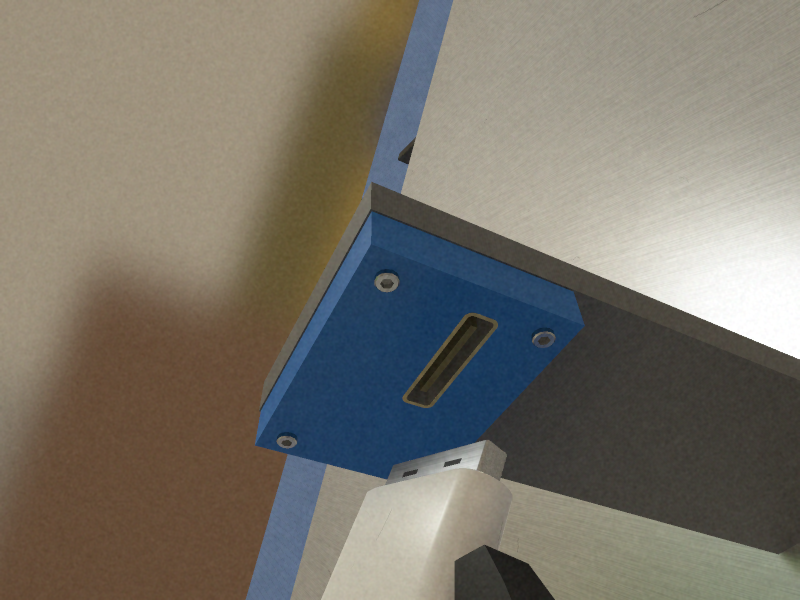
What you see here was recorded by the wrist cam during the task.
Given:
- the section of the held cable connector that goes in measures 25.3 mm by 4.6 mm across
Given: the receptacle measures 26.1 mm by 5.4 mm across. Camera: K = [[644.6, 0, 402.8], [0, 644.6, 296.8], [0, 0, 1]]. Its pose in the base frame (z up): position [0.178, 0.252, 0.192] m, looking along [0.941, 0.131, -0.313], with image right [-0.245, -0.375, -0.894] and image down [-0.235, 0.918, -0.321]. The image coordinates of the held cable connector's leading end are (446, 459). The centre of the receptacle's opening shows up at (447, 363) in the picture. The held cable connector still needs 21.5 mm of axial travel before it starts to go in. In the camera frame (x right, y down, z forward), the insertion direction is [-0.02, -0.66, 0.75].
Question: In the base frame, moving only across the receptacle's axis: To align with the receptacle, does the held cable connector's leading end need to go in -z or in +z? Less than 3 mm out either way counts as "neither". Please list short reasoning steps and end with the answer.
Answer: Move right ≈ 1.9 mm, along [-0.27, -0.46, -0.84]
Move away from the camera ≈ -0.1 mm, along [0.42, 0.73, -0.54]
z: 1.9 × -0.84 + -0.1 × -0.54 = -1.5 mm
=> neither

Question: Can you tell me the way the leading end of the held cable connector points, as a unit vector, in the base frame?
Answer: [0.66, -0.69, -0.28]

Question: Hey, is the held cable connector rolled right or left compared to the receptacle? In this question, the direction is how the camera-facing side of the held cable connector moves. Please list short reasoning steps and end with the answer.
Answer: Across its leading end, its midline runs from (436, 452) to (455, 467)
Matched to the receptacle, that would run from (434, 453) to (457, 466)
So it's rolled about 14° right
=> Right

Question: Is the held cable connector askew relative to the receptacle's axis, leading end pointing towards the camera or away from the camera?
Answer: Towards

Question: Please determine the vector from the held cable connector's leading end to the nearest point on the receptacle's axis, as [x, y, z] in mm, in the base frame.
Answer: [-0.6, -1.0, -1.5]

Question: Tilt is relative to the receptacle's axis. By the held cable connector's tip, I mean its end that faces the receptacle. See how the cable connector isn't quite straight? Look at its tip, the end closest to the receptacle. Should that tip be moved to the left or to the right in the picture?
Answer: Left

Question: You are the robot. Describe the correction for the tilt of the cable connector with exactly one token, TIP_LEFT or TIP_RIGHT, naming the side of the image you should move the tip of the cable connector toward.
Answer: TIP_LEFT

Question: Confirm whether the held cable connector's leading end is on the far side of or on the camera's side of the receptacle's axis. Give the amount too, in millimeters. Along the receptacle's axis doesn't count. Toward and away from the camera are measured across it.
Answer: Far side, 0.1 mm
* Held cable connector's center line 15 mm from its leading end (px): (416, 543)
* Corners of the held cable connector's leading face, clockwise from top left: (392, 464), (488, 437), (509, 454), (410, 477)
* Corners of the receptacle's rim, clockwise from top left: (470, 314), (495, 323), (428, 406), (404, 399)
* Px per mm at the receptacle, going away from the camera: 3.5
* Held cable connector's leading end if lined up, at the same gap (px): (457, 458)
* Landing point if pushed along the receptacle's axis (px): (438, 364)
